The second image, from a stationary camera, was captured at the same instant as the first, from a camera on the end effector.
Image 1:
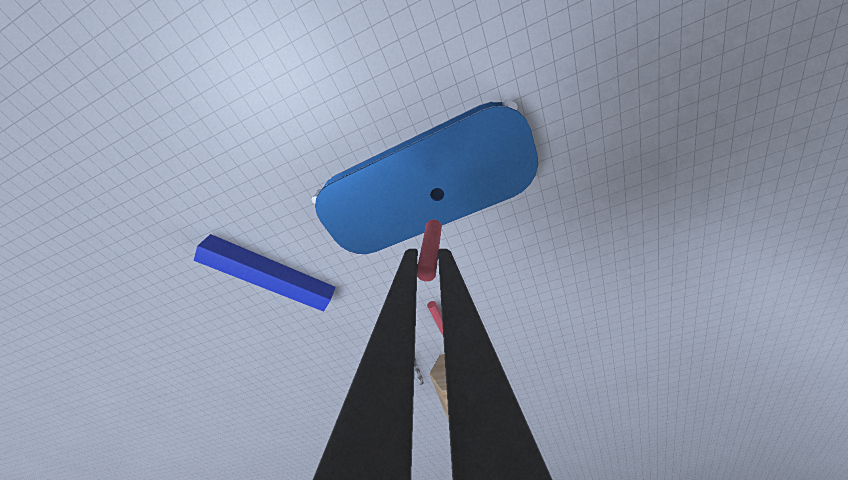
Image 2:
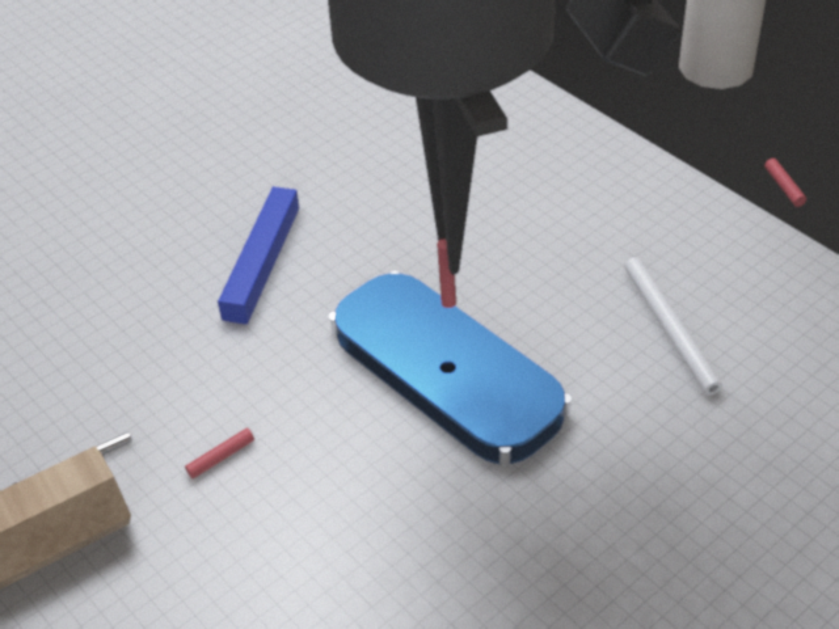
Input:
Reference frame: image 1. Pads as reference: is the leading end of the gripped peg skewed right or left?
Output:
Right

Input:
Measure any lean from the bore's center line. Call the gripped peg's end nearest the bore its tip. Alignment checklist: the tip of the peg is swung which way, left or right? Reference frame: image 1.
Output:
right

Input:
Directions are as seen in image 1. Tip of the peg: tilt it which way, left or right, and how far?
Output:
6° to the left

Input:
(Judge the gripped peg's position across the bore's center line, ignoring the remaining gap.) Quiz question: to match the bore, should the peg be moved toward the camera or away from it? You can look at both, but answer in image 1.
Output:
Away from it

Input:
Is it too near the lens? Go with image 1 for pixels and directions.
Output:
Yes
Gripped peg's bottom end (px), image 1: x=433, y=226
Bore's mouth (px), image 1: x=437, y=194
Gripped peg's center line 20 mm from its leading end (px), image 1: x=429, y=251
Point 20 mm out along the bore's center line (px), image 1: x=438, y=210
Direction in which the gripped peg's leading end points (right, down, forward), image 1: [0.11, -0.54, 0.84]
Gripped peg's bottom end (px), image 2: x=449, y=303
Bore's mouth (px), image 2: x=447, y=367
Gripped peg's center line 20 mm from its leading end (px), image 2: x=446, y=268
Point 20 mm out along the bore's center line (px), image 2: x=446, y=339
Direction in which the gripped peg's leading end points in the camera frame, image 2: [0.06, 0.76, 0.65]
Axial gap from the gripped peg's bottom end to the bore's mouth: 40.1 mm
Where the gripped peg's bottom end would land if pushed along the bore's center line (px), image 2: x=450, y=361
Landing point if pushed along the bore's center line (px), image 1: x=431, y=190

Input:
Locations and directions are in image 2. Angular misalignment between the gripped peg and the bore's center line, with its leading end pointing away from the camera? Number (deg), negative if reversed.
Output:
-6

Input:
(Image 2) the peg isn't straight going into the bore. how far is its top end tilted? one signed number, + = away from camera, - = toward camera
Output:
+6°
